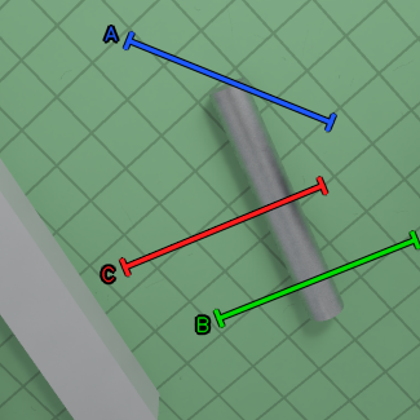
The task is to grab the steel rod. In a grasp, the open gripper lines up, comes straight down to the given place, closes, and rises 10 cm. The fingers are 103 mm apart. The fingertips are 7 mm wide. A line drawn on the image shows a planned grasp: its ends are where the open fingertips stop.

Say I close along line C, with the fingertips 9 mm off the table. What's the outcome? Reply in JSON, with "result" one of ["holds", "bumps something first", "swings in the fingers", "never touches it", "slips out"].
{"result": "holds"}
